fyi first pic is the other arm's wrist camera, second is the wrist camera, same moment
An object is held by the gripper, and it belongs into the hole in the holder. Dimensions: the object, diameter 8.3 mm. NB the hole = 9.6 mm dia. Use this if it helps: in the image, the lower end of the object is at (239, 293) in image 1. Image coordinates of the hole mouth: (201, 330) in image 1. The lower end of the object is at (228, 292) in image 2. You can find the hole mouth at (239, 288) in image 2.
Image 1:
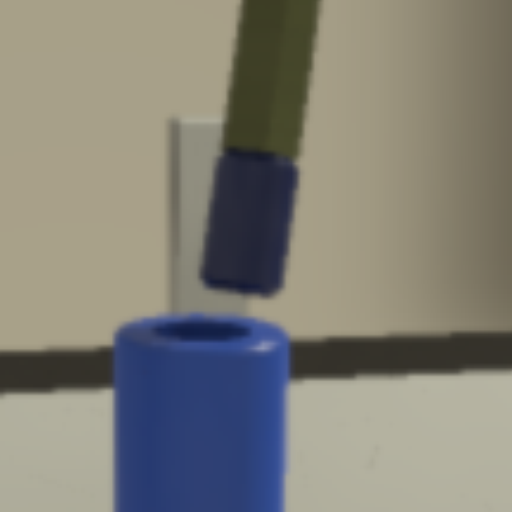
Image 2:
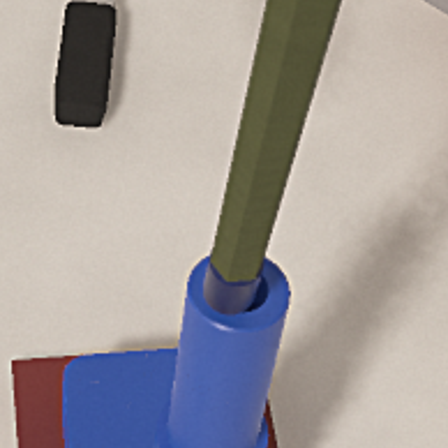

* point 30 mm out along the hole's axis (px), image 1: (204, 20)
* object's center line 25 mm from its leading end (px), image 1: (274, 42)
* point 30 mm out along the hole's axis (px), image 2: (262, 167)
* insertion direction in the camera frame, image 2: [-0.17, 0.62, 0.77]
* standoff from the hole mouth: 3.3 mm
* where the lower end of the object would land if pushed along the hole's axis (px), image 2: (226, 305)
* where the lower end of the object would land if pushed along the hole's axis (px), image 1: (238, 327)

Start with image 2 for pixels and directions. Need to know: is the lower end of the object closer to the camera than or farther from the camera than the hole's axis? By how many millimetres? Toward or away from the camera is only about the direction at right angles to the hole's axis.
closer, 3.8 mm

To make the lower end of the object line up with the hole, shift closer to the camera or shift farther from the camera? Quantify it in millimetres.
farther, 3.8 mm

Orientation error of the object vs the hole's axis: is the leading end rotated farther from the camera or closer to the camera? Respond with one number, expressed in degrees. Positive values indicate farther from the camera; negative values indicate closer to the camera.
+14

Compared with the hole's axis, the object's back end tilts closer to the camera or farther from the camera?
closer

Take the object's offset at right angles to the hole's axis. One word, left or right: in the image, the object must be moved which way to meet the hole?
right

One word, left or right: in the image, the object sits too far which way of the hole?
left
